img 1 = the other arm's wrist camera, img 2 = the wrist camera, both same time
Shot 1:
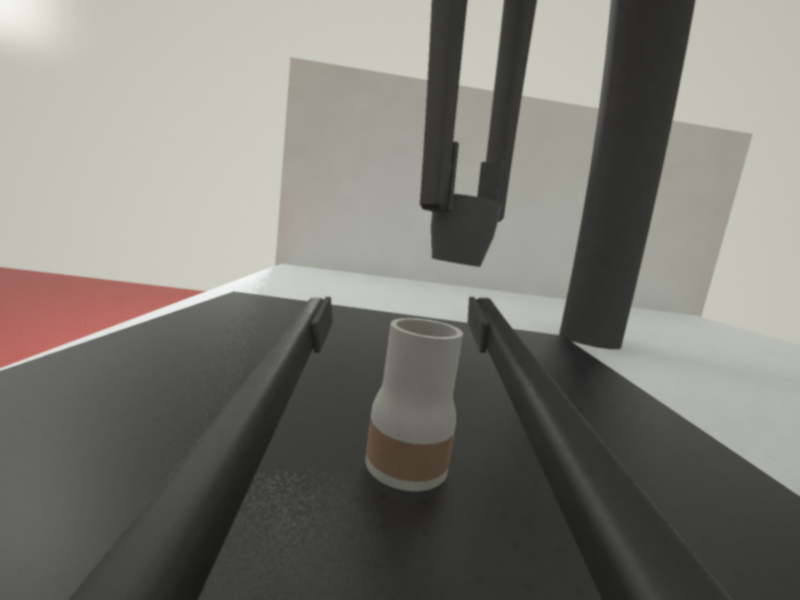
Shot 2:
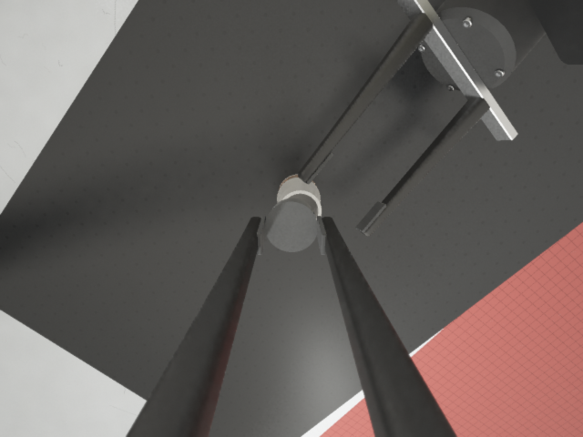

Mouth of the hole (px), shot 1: (426, 327)
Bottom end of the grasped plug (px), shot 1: (455, 262)
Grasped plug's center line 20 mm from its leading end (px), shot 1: (466, 209)
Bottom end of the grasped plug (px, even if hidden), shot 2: (293, 214)
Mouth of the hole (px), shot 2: (300, 211)
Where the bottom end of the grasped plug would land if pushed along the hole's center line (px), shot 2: (293, 203)
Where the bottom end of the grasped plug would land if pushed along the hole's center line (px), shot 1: (445, 330)

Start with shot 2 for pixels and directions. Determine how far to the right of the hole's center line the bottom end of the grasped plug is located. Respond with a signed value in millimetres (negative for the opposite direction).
-5

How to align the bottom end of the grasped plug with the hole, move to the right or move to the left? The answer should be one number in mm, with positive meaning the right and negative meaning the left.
5

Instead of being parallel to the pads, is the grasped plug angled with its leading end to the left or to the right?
Right

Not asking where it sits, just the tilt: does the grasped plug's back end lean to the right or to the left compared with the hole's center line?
Left

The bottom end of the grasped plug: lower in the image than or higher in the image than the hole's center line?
Higher

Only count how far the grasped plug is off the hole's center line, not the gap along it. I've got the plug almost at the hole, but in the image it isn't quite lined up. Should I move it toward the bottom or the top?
bottom
